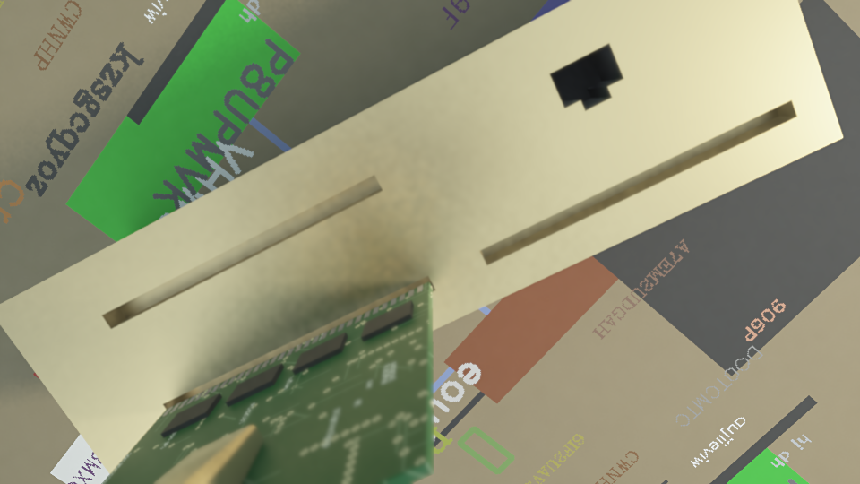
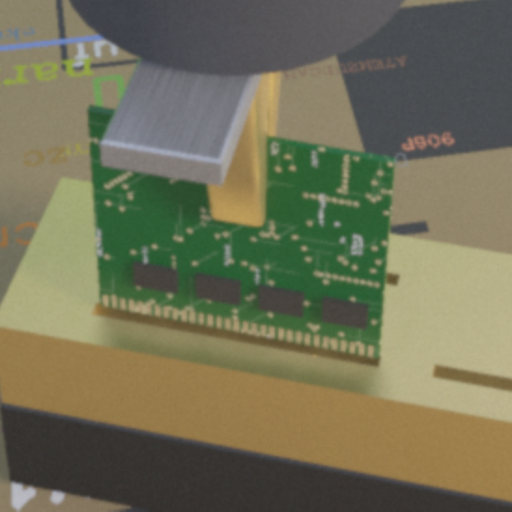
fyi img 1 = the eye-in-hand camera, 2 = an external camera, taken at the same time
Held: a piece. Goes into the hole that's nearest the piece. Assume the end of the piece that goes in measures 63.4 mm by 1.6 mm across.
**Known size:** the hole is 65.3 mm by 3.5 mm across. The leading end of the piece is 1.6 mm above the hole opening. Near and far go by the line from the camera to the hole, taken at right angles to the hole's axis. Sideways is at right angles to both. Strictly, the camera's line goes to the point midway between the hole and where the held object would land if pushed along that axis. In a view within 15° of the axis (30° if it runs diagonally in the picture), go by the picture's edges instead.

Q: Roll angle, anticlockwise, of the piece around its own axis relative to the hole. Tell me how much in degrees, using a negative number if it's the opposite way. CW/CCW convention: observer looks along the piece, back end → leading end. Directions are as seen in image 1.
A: 0
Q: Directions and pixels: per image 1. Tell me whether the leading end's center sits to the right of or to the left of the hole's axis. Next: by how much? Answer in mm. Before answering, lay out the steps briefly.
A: Leading end at [295, 349], hole at [295, 348]
Gap along the axis ≈ 1.6 mm
Pushed straight in, it lands at [297, 346]
Its miss has a component of 1.3 px to the right
Scale that way ≈ 4.74 px/mm
Offset = 1.3 / 4.74 = 0.3 mm
Answer: Right, 0.3 mm
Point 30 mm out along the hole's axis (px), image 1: [249, 428]
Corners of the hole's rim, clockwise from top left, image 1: [162, 404], [428, 275], [435, 290], [171, 416]
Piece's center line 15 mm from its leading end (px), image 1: [276, 384]
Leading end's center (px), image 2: [238, 329]
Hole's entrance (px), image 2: [235, 334]
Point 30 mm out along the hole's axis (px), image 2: [233, 240]
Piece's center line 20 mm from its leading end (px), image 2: [239, 267]
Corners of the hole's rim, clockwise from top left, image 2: [96, 302], [381, 354], [378, 367], [91, 314]
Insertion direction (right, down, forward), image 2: [-0.03, 0.83, 0.56]
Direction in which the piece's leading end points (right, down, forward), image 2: [-0.04, 0.83, 0.56]
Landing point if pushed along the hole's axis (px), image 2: [238, 334]
